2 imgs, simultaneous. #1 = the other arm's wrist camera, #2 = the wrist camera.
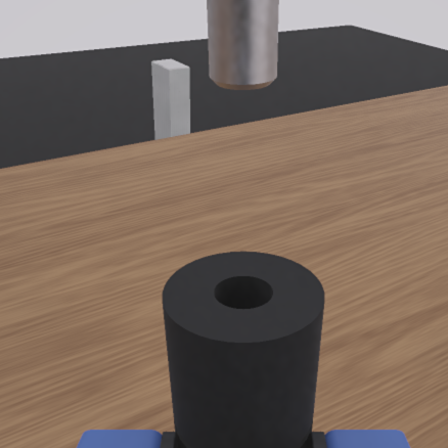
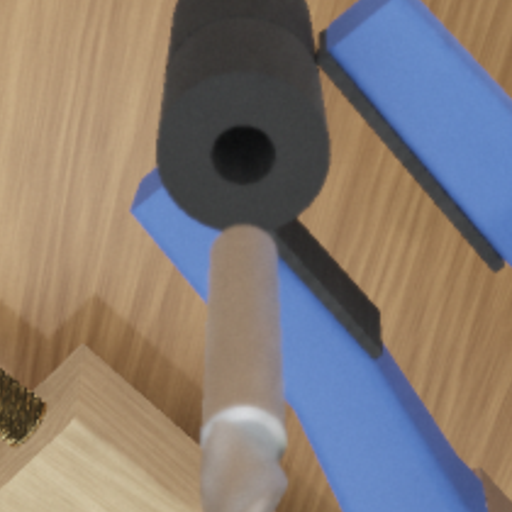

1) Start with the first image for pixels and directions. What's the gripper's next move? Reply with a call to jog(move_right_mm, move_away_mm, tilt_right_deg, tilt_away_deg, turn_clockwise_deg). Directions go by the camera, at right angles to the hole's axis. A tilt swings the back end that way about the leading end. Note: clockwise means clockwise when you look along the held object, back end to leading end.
jog(0.0, -0.1, 0, 0, 0)
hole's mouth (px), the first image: (243, 291)
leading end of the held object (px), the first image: (243, 82)
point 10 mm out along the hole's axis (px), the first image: (243, 194)
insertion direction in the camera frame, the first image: [0.00, 0.82, 0.58]
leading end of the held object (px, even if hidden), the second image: (243, 252)
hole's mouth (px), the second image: (243, 155)
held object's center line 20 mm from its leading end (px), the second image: (243, 395)
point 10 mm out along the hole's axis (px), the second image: (243, 203)
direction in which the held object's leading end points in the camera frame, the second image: [-0.02, -0.49, 0.87]
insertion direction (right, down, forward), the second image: [-0.02, -0.49, 0.87]
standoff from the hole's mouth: 0.0192 m
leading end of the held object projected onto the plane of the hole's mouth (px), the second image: (242, 154)
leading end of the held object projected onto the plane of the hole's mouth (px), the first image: (243, 291)
